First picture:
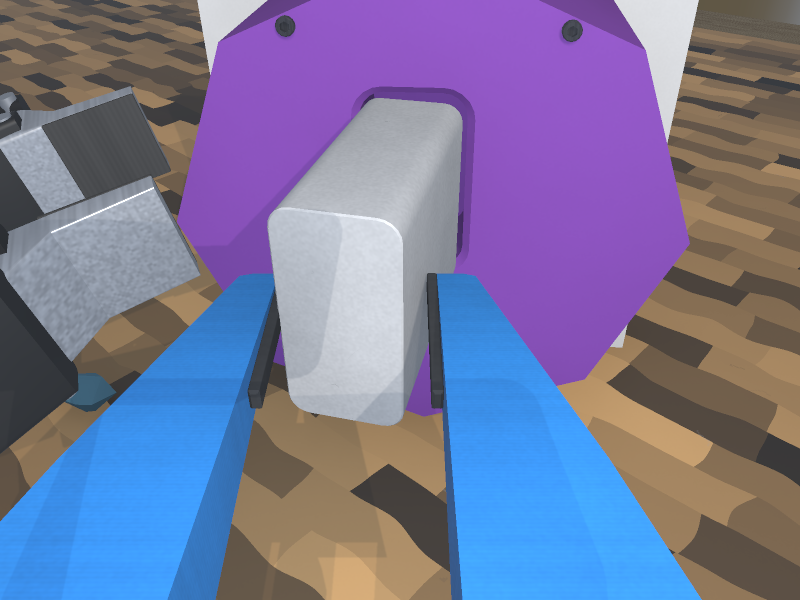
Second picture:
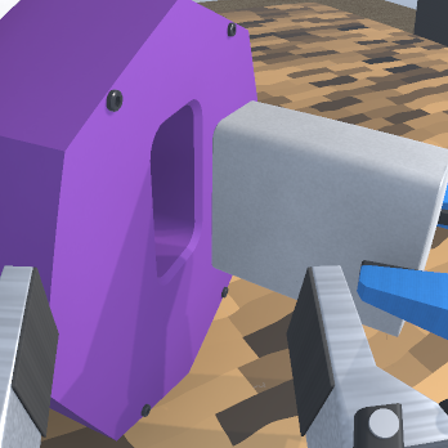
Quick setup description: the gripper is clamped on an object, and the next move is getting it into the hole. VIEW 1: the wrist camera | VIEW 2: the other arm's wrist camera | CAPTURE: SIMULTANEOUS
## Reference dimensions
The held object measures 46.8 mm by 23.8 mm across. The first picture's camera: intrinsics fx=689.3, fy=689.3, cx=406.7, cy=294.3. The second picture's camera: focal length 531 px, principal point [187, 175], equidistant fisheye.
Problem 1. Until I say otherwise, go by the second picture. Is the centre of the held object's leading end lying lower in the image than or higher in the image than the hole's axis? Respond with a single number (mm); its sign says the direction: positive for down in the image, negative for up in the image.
-6
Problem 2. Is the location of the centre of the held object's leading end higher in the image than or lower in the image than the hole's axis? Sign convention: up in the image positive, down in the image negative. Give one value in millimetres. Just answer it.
6
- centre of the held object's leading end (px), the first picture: [411, 193]
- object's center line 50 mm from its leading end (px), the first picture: [350, 307]
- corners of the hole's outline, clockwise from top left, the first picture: [357, 93], [468, 96], [461, 268], [366, 263]
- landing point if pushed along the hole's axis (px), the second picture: [181, 174]
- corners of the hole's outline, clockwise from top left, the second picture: [152, 137], [199, 99], [200, 238], [161, 287]
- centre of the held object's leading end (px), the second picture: [233, 186]
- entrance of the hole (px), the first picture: [412, 187]
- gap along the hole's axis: 17 mm
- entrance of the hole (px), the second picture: [180, 195]
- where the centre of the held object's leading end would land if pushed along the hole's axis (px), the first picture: [417, 164]
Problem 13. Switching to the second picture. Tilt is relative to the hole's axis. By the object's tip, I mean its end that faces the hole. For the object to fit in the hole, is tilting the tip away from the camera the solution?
No
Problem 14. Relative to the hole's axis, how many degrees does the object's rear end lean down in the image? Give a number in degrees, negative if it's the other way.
4.0
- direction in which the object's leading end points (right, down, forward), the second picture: [-0.83, -0.26, 0.50]
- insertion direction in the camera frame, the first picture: [0.10, -0.57, 0.81]
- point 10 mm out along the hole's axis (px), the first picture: [409, 204]
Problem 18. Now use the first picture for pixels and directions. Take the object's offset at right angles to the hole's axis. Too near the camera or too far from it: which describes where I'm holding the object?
Too near the camera.
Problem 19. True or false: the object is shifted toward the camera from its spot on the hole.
True
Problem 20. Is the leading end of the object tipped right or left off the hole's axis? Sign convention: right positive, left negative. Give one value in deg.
8.0
